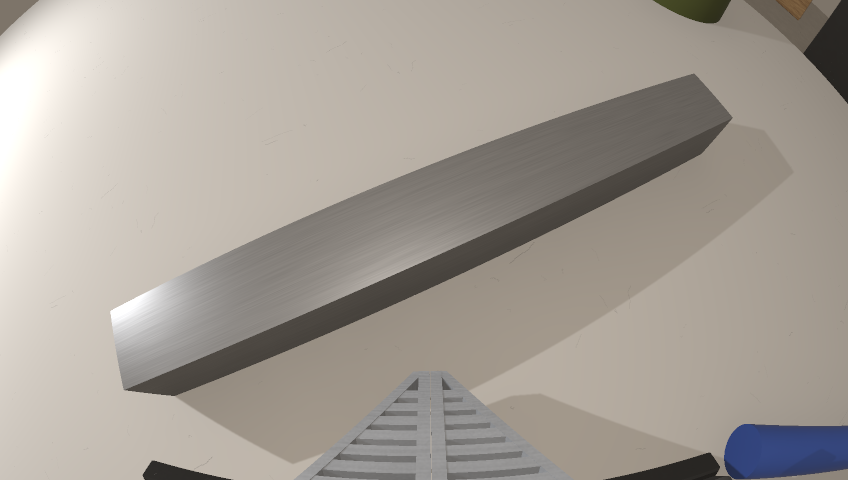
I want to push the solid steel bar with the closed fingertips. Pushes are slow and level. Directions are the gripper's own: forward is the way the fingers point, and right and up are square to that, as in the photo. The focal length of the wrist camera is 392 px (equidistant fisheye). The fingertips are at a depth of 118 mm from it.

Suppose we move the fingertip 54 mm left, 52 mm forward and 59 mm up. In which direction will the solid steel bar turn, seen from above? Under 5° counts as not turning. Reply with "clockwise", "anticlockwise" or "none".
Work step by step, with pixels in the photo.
The push goes from (430, 381) to (290, 172).
In the photo, it goes mostly up.
The center of mass is at (471, 211).
The push's line passes left of the center of mass.
Pushing up, left of the center of mass, turns it clockwise.
Answer: clockwise

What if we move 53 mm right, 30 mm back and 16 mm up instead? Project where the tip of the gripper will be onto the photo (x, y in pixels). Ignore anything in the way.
(640, 390)

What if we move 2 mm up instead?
(430, 375)

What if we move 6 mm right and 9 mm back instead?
(449, 399)

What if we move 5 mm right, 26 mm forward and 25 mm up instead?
(441, 276)

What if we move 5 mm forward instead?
(430, 372)
